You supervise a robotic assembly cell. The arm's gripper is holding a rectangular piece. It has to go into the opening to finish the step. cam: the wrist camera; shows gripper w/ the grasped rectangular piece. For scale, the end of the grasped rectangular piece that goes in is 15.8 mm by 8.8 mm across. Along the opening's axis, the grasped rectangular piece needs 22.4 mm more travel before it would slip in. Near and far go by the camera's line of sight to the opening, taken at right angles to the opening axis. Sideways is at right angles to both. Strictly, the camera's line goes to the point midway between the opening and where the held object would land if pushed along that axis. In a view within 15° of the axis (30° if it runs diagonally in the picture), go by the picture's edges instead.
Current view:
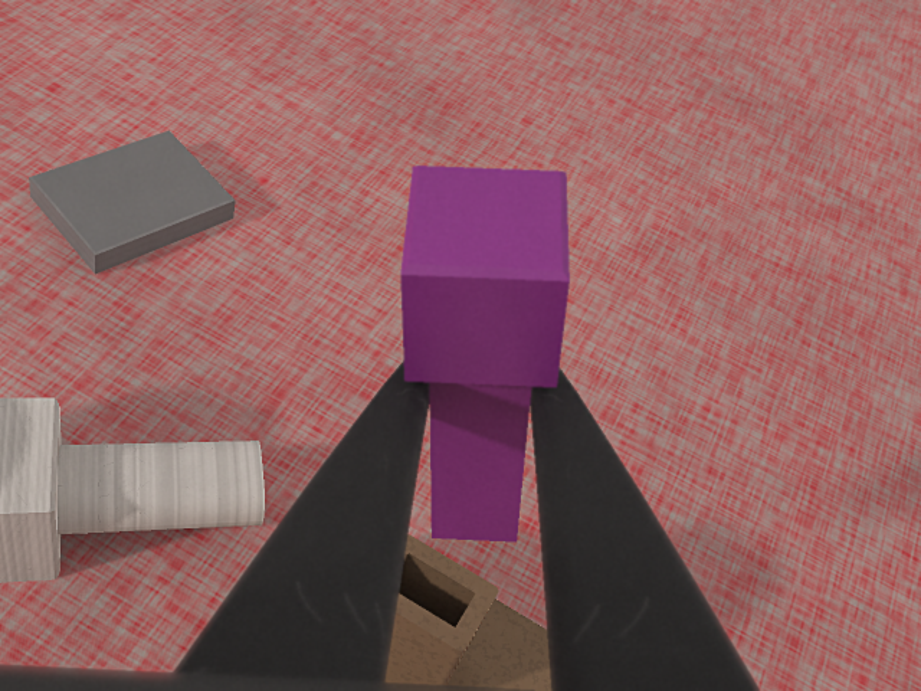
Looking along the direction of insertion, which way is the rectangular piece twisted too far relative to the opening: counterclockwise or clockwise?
counterclockwise
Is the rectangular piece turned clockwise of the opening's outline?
No.
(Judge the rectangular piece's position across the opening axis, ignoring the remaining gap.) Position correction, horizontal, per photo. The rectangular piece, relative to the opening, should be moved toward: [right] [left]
Left
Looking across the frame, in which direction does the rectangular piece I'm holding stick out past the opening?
To the right.
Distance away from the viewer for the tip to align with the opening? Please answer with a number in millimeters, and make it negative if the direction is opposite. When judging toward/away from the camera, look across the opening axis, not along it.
-3.8
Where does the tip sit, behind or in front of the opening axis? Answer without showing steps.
Behind
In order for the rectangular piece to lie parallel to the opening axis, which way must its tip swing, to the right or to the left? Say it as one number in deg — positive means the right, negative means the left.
-12.2
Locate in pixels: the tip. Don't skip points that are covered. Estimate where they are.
(474, 522)
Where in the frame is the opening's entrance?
(431, 589)
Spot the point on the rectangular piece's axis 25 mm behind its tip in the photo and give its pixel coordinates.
(478, 442)
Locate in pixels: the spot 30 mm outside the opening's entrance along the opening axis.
(466, 511)
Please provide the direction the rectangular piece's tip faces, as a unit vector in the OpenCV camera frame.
[-0.01, 0.66, 0.75]
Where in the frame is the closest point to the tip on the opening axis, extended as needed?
(457, 532)
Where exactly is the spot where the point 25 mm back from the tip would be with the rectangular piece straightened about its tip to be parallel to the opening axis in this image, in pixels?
(510, 447)
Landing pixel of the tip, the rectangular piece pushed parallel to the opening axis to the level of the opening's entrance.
(448, 579)
